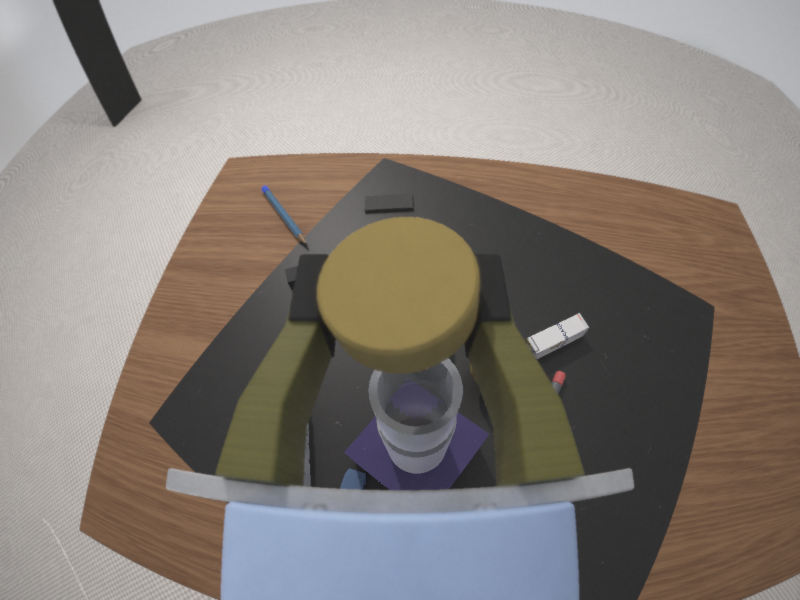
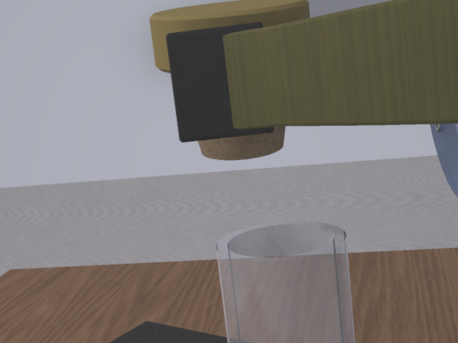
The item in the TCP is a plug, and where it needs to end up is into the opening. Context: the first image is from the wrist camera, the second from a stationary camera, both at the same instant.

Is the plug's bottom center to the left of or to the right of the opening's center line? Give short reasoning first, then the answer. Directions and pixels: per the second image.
Bottom at [242, 148], opening at [280, 239]
Gap along the axis ≈ 28.6 mm
Pushed straight in, it lands at [252, 242]
Its miss has a component of 27.7 px left
Scale that way ≈ 3.37 px/mm
Offset = 27.7 / 3.37 = 8.2 mm
Final answer: Left
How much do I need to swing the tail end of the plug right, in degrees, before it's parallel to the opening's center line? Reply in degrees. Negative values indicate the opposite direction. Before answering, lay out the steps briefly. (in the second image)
Bottom at [242, 148]
30 mm back along its center line: [232, 44]
If it were straight, that would be at [230, 43]
The difference has a component of 1.6 px right
At about 3.59 px/mm, that's 1.6 / 3.59 = 0.4 mm
Its tail end leans asin(0.4 / 30) = 1° that way, so its bottom points left
Final answer: -1
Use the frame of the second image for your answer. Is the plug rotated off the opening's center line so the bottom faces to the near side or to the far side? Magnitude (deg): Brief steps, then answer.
If it were straight, the plug would be seen about 81° from end-on
It's seen about 75° from end-on
Its tail end leans 81 - 75 = 6° to the near side, so its bottom points to the far side
Final answer: Far side, 6°
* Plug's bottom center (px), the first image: [413, 340]
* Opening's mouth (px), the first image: [415, 388]
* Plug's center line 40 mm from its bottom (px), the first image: [395, 276]
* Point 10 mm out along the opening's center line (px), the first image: [415, 380]
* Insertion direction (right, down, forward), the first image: [0.05, 0.53, 0.85]
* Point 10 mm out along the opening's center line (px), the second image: [277, 207]
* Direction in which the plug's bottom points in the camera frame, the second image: [0.10, 0.95, 0.29]
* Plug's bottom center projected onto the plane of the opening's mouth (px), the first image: [414, 370]
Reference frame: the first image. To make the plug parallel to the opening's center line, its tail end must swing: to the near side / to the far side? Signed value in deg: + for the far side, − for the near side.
1
